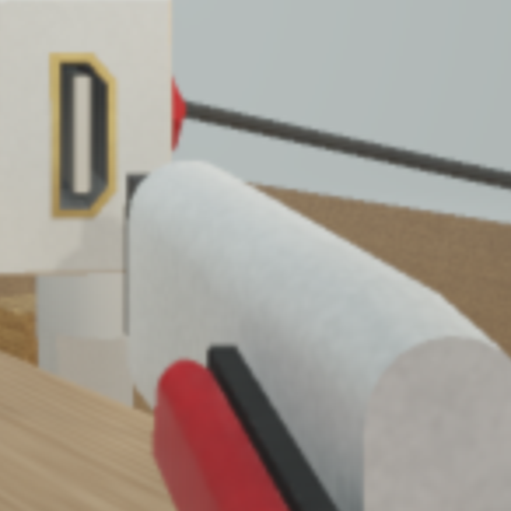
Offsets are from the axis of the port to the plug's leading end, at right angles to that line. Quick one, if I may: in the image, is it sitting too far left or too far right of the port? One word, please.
right

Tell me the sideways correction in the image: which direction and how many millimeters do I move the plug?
Left, 3.8 mm

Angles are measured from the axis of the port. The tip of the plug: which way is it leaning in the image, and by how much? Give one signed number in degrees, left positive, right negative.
4°

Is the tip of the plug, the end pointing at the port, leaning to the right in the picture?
No

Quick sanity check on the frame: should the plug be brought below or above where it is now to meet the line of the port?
Above

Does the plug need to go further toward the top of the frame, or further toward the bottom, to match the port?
Further toward the top
